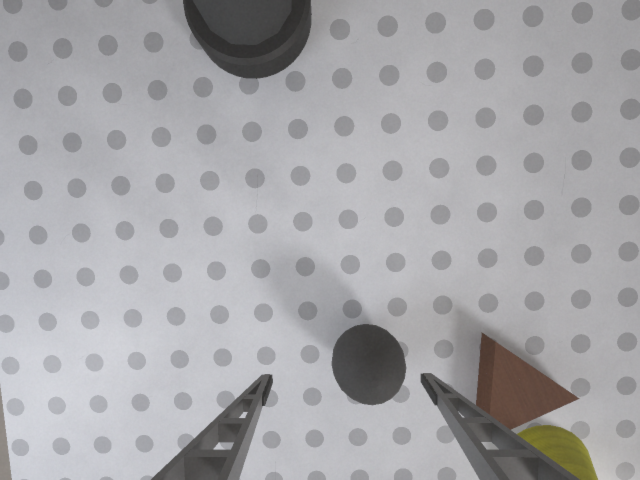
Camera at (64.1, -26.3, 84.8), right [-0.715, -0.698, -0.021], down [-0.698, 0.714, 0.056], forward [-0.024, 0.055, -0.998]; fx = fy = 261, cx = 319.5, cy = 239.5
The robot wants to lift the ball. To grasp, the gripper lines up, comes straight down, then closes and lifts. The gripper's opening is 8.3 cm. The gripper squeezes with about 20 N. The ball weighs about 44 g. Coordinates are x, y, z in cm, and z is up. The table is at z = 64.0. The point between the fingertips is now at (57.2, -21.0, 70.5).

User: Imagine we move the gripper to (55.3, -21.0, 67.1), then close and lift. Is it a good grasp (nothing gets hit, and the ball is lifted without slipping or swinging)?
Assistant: Yes

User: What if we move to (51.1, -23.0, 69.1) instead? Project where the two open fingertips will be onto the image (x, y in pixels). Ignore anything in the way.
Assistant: (370, 410) and (506, 410)

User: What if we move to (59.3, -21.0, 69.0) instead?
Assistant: (253, 341) and (387, 340)

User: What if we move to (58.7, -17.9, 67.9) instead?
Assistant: (234, 372) and (358, 371)

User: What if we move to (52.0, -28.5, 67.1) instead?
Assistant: (413, 327) and (536, 325)

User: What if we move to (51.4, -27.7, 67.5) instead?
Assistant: (413, 343) and (539, 342)

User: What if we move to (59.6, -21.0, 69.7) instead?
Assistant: (247, 343) and (387, 342)

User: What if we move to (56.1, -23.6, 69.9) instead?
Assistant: (318, 354) and (461, 353)

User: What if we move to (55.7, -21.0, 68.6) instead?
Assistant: (295, 376) and (426, 376)
